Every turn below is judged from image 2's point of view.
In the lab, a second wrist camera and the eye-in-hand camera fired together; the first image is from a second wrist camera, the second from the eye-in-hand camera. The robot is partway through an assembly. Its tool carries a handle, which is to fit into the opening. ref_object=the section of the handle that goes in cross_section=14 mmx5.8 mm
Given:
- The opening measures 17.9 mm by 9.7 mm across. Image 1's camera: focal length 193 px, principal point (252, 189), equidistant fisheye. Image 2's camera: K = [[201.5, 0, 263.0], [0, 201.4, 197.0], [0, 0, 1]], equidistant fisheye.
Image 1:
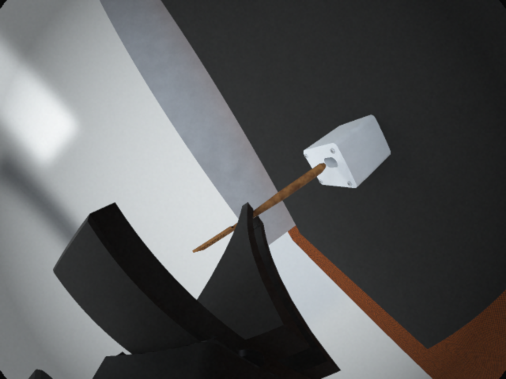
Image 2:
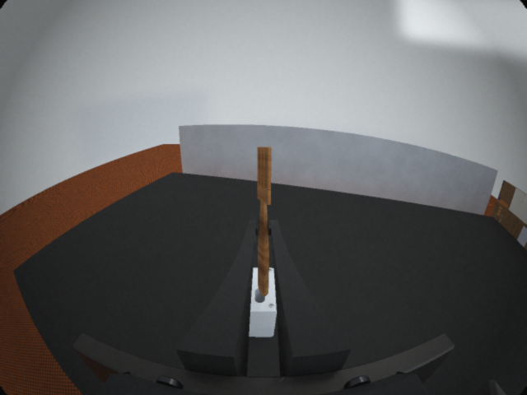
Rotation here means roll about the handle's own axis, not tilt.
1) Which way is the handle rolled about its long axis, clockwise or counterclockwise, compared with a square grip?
Counterclockwise

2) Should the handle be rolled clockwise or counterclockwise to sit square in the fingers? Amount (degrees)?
Clockwise, 24.4 degrees

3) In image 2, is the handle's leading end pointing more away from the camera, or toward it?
Away
